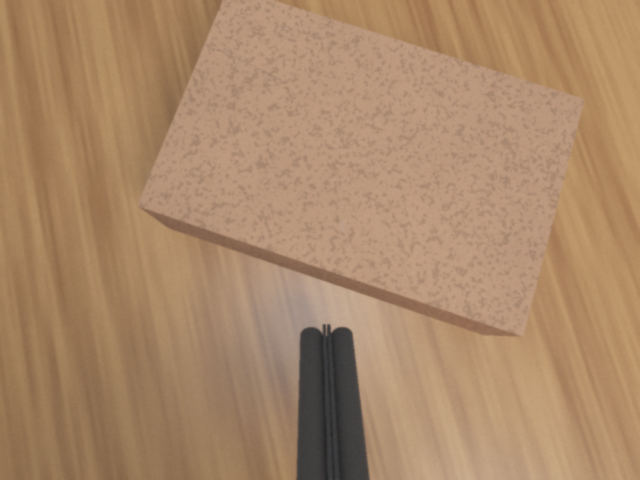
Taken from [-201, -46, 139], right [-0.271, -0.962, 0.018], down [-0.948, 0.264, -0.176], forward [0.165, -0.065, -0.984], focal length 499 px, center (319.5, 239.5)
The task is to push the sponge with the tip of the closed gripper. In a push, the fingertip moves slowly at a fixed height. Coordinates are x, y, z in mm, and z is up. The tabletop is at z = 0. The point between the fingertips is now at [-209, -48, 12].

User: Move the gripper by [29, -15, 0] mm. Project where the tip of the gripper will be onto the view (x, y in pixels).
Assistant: [349, 232]

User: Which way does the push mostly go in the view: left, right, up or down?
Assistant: up

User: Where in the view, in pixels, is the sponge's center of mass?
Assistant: [361, 168]

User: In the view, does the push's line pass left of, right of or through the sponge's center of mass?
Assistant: Through it

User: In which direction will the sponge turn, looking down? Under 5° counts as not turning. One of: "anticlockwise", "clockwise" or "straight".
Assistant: straight

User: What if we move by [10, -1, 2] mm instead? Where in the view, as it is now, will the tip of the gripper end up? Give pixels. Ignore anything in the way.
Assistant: [319, 320]

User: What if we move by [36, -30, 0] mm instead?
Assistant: [399, 193]
